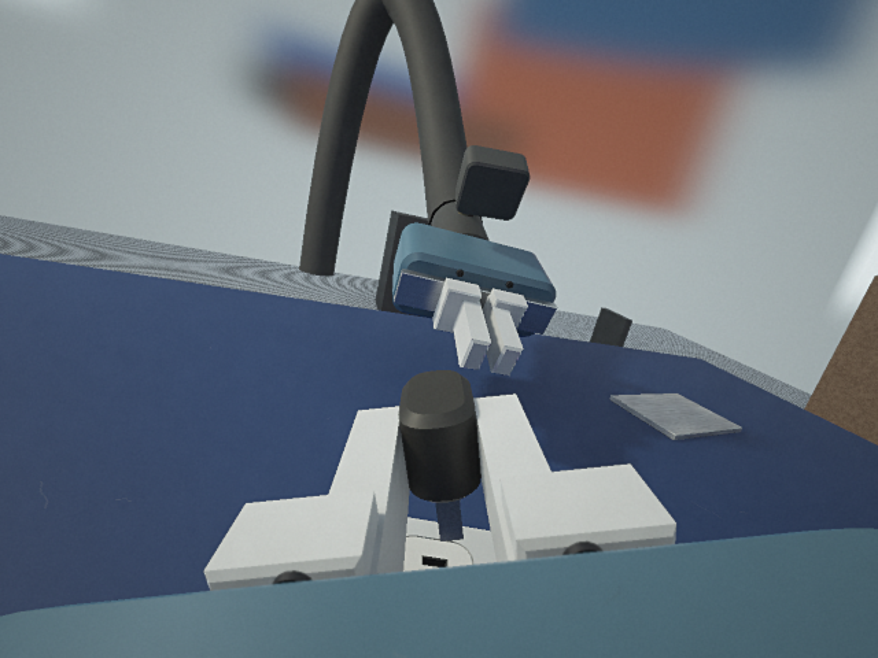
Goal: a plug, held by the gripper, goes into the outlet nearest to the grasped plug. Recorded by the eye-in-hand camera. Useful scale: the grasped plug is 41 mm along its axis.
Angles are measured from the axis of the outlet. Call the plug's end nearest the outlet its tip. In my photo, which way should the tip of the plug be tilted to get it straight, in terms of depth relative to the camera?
Toward the camera

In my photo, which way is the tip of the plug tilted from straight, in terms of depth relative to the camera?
Away from the camera

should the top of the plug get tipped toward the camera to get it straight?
no

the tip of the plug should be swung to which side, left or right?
left
